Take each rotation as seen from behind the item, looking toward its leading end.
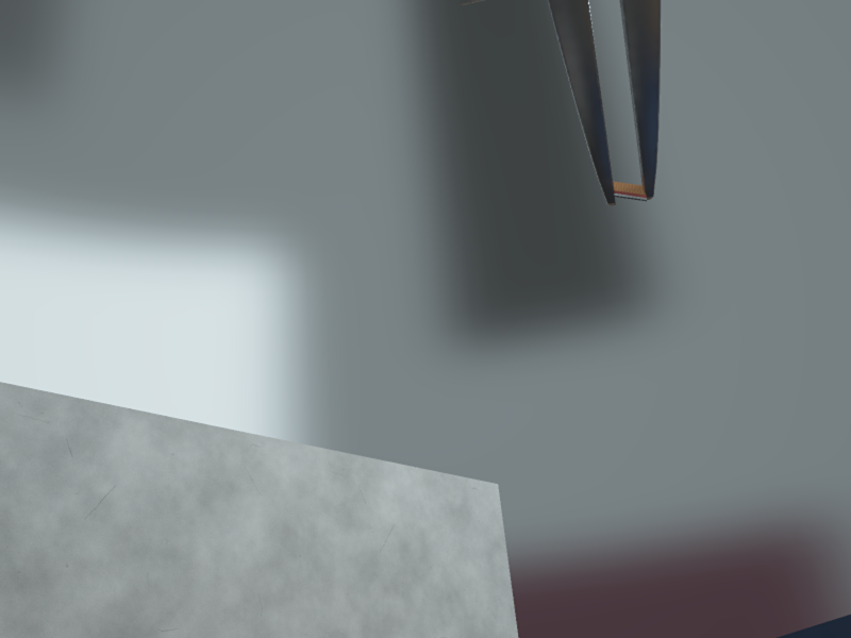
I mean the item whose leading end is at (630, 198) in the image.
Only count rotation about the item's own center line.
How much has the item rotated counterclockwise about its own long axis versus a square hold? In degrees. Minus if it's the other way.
18
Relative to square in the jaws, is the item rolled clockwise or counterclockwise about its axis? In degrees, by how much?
counterclockwise, 18°
